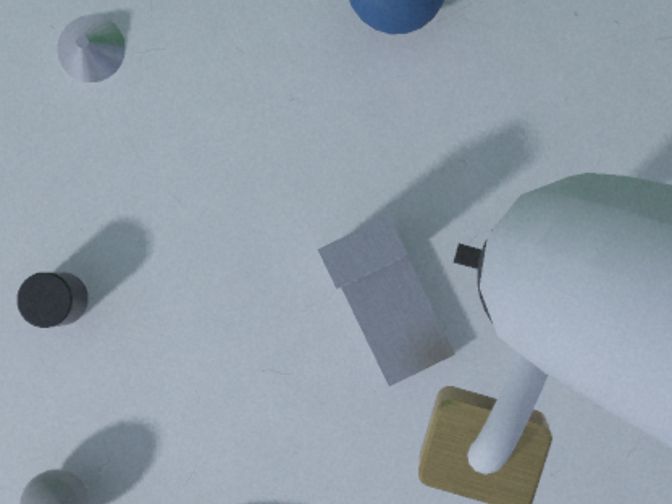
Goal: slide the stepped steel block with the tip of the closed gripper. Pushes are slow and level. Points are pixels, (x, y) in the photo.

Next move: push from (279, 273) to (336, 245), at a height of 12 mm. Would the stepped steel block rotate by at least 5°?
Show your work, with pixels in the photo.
In the photo, it goes mostly right.
The center of mass is at (375, 275).
The push's line passes above the center of mass.
Pushing right, above the center of mass, turns it clockwise.
Answer: Yes.
